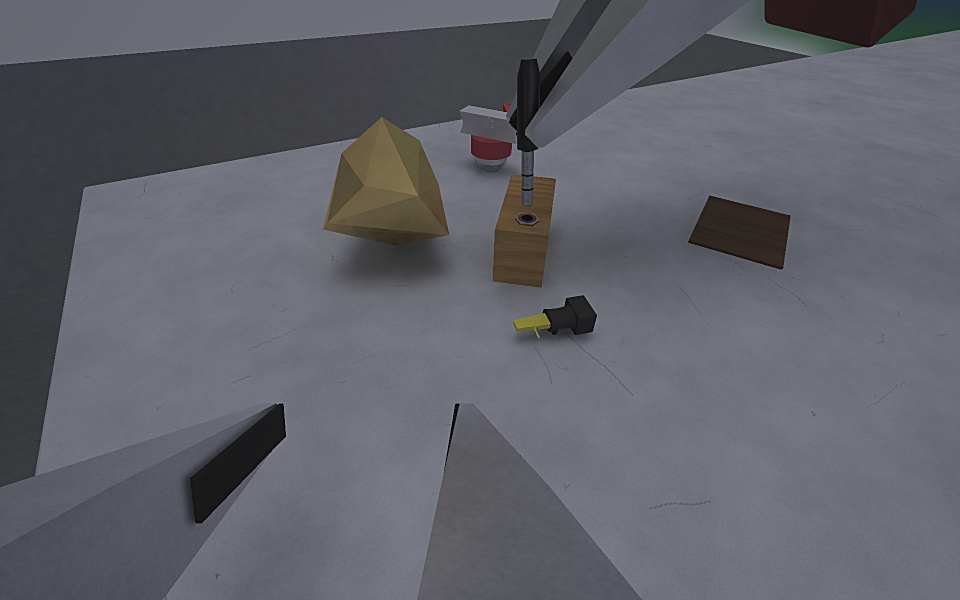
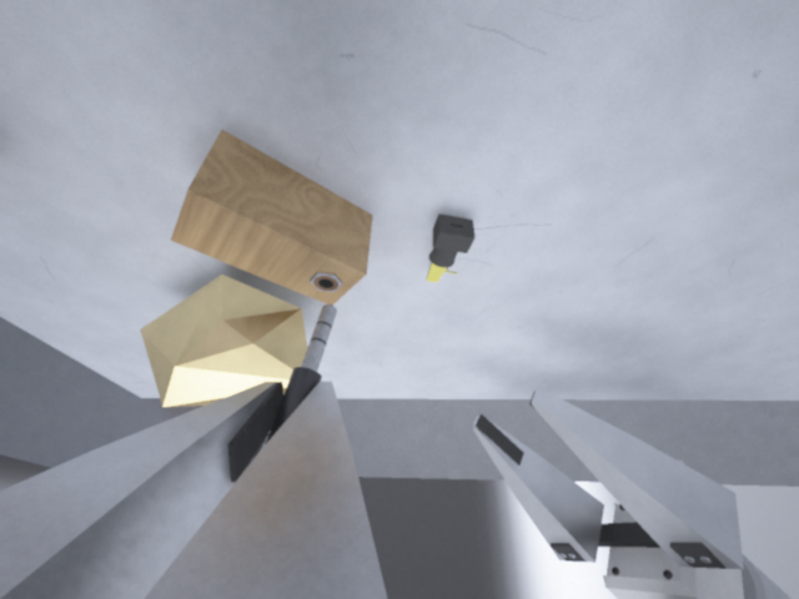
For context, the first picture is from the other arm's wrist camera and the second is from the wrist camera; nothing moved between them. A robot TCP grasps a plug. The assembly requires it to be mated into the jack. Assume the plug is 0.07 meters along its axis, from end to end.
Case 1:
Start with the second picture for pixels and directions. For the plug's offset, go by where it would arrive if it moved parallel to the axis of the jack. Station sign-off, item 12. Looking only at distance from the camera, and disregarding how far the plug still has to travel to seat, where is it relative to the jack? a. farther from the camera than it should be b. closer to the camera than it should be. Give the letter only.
a
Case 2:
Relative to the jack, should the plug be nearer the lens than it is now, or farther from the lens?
Nearer
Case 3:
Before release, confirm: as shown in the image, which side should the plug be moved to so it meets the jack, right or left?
Left
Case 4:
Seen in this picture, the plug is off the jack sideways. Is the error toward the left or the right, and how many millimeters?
Toward the right, 3.5 mm
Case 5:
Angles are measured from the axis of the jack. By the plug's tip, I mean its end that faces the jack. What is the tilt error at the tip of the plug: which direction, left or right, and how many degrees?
Right, 8.1°
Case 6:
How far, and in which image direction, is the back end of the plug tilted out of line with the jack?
8.1° to the left
